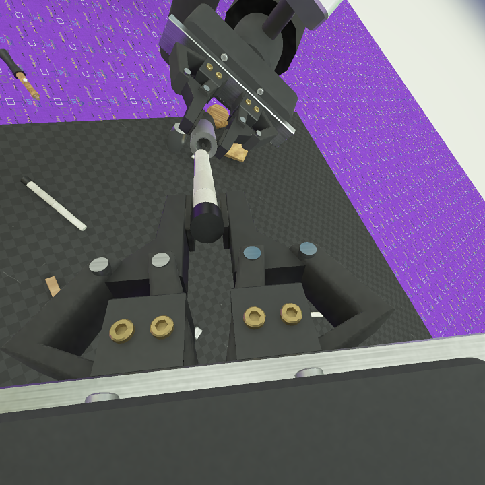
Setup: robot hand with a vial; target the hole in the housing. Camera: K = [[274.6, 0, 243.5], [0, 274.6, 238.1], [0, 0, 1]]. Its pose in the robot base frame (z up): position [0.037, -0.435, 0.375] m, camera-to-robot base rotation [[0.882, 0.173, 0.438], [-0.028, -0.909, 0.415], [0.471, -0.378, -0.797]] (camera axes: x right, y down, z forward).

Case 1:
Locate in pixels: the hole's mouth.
[203, 146]
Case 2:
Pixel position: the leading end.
[201, 156]
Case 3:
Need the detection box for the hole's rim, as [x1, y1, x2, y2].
[196, 138, 211, 153]
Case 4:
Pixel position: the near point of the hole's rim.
[203, 138]
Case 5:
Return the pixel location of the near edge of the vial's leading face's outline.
[201, 149]
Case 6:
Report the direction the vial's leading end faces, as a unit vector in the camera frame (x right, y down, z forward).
[-0.15, -0.49, 0.86]
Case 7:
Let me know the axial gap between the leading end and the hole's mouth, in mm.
13.9 mm
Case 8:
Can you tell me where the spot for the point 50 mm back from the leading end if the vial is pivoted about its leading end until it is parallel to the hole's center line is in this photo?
[202, 191]
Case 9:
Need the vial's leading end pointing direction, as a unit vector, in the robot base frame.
[0.16, 0.80, -0.57]
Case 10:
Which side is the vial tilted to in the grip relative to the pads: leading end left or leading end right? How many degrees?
Left, 2.2°
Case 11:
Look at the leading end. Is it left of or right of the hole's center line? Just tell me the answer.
Left
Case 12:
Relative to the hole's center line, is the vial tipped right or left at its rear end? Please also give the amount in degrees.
Right, 0.8°
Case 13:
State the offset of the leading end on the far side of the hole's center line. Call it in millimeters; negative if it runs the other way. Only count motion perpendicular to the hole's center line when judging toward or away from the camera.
1.9
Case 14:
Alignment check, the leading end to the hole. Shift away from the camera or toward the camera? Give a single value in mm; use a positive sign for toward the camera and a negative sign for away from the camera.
1.9
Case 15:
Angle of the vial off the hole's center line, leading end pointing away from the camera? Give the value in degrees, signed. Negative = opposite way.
4.3
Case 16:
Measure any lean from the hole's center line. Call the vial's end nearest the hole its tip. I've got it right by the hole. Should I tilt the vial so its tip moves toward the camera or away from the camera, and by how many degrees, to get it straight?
Tip toward the camera, 4.3°
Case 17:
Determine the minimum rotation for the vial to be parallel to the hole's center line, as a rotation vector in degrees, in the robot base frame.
[4, 0, 1]
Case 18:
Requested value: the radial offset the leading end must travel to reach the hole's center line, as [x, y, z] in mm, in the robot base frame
[0.8, 1.1, 2.1]
